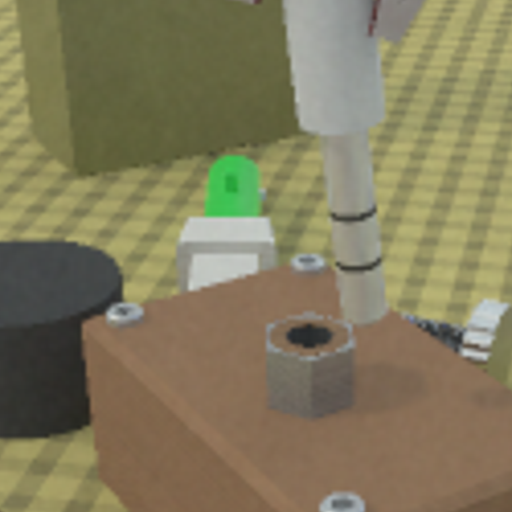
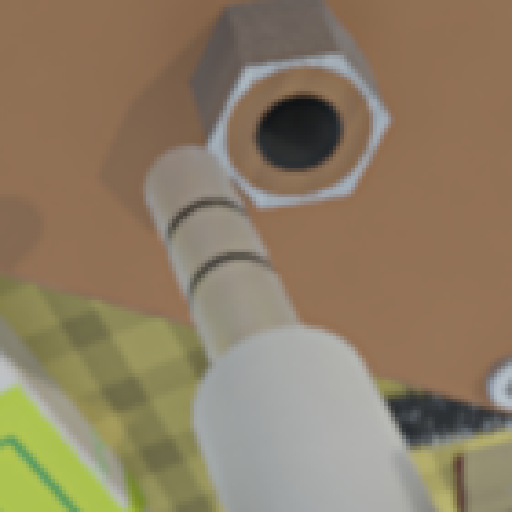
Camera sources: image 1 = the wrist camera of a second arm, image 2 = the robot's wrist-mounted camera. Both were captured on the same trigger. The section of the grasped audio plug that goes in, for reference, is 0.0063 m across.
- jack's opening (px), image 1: [309, 335]
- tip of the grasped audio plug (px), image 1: [365, 318]
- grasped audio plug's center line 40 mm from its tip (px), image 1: [333, 42]
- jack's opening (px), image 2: [299, 133]
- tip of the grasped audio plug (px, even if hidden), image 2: [184, 179]
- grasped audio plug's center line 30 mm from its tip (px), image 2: [282, 404]
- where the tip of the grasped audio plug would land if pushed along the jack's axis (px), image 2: [174, 137]
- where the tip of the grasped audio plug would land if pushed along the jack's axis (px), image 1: [365, 354]
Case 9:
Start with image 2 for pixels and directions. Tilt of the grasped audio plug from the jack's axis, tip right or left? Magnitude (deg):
left, 5°
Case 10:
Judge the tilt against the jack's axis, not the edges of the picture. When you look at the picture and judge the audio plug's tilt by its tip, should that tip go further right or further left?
The tip should go further right.
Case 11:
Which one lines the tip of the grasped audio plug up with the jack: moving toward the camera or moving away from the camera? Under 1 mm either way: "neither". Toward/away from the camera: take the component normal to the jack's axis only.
away
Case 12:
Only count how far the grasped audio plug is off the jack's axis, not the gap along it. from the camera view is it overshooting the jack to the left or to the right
to the left
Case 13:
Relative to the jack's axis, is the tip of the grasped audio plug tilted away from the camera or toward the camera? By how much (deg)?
away, 3°
